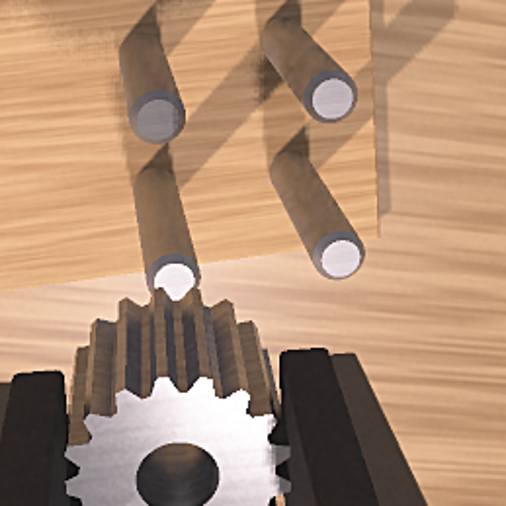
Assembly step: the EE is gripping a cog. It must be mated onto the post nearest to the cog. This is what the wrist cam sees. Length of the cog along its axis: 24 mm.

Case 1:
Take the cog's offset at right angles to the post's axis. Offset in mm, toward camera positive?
3.8 mm
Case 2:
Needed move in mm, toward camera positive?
-3.8 mm
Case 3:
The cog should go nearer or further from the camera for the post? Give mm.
Further, 3.8 mm.
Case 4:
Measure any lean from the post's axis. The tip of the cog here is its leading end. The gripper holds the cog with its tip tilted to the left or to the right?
The tip is tilted to the right.
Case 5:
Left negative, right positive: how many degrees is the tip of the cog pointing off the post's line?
4°
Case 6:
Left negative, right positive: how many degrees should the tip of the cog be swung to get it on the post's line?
-4°
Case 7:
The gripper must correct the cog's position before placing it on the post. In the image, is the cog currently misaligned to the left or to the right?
To the left
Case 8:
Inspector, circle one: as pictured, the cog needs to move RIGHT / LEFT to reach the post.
Right
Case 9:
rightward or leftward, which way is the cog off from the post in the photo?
leftward
